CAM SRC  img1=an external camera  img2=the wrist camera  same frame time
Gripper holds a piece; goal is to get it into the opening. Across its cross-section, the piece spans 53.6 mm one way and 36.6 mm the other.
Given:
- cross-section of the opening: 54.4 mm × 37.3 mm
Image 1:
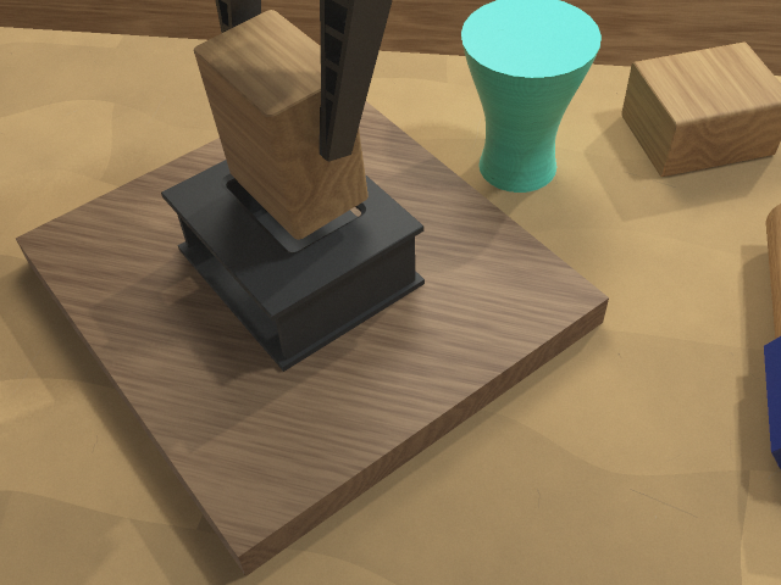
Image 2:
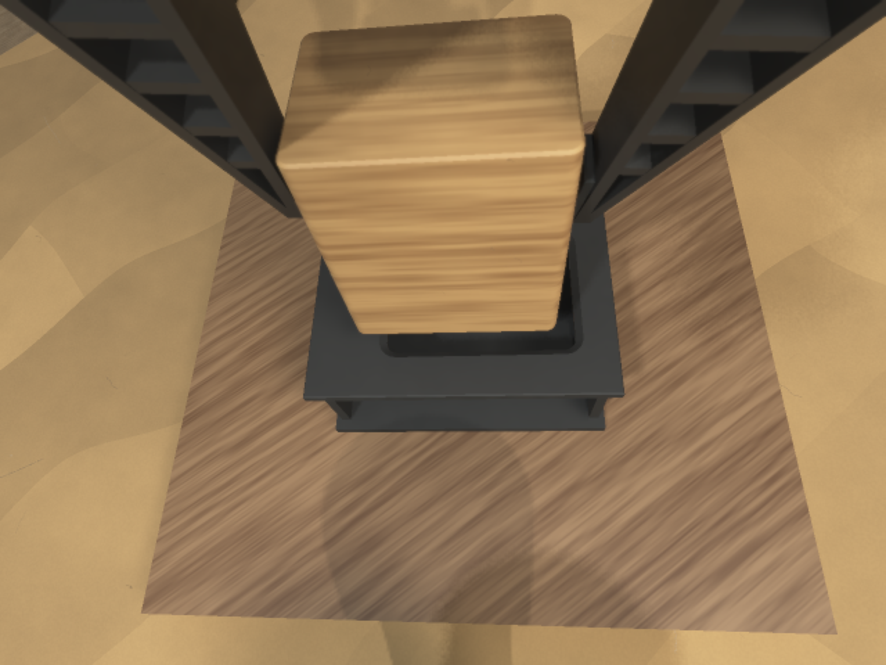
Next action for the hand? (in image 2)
Tilt the piece's top 3 degrees to the near side, pivoting on its bottom. Move the piece 0.60 cm right. Then slide it straight in.
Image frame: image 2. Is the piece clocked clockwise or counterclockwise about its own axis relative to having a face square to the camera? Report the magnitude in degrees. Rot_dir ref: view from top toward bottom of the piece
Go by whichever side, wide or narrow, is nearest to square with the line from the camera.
8 degrees clockwise
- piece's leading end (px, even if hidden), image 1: (298, 184)
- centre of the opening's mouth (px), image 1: (292, 195)
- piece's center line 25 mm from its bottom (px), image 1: (288, 140)
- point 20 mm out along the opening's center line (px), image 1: (286, 160)
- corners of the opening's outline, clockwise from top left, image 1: (222, 181), (293, 144), (364, 210), (291, 251)
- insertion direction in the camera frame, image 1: [0.03, 0.64, 0.77]
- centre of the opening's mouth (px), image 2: (479, 291)
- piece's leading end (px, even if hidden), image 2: (456, 275)
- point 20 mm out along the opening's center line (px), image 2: (475, 255)
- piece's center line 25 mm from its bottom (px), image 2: (448, 219)
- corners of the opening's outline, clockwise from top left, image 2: (393, 242), (567, 235), (577, 347), (385, 351)
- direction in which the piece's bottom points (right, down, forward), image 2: [0.10, 0.46, 0.88]
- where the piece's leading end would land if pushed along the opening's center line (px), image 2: (459, 293)
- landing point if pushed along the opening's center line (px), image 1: (300, 202)
